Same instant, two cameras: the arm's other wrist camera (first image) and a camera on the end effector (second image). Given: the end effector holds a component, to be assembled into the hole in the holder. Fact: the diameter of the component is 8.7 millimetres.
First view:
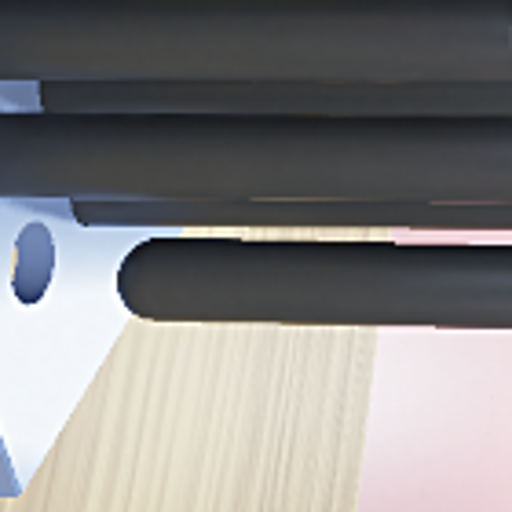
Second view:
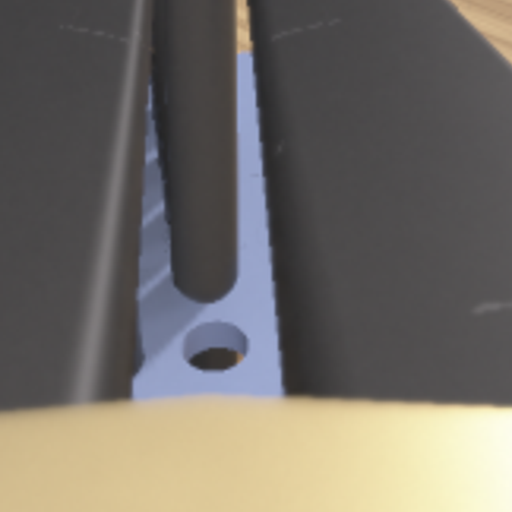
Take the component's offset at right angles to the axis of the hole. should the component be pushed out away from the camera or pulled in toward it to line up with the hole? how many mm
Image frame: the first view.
pushed out away from the camera, 3 mm
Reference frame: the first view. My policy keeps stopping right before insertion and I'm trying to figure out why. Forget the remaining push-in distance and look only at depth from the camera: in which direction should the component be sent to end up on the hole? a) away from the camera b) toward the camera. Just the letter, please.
a
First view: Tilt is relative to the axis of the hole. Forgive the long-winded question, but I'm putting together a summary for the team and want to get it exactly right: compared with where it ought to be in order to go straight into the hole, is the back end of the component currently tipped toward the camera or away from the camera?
Away
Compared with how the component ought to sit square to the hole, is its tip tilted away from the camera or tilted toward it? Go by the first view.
Toward it
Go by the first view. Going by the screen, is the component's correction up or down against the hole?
The correction is up on the screen.
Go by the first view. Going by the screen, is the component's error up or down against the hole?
The error is down on the screen.
